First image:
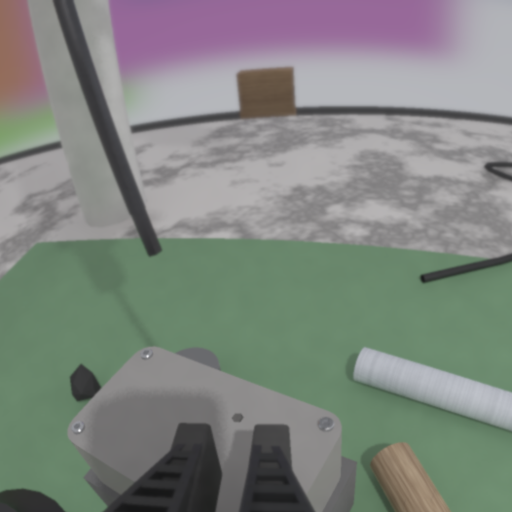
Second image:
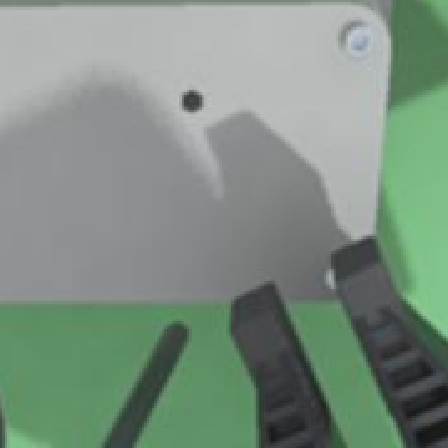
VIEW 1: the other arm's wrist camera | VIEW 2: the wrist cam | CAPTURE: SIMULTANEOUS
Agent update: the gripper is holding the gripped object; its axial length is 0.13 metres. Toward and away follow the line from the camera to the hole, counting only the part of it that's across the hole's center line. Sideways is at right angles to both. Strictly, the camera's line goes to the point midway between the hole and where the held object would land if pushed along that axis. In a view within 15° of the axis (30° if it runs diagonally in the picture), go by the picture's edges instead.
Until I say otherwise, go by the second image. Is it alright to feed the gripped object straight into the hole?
Not yet. Swing the gripped object's back end 11.0° to the right, pivoting on its tip. Shift the gripped object 11.5 mm nearer to the camera. Then push it straight in.
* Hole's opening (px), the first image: (237, 417)
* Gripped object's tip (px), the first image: (155, 253)
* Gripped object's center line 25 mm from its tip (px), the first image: (111, 142)
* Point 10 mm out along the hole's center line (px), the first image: (232, 397)
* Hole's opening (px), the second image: (191, 101)
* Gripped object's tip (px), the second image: (177, 332)
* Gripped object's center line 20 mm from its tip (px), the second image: (143, 397)
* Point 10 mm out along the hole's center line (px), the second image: (191, 118)
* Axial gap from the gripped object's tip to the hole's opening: 68.6 mm
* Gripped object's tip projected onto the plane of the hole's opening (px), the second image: (187, 170)
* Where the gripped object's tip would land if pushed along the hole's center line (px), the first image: (216, 443)
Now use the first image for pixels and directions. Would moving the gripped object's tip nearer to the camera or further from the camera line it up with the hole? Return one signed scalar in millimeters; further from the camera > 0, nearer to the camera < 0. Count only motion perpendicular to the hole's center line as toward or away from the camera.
+7.2
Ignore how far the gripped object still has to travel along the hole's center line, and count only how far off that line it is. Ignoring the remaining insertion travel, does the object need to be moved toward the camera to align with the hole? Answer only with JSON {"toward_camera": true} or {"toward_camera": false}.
{"toward_camera": false}
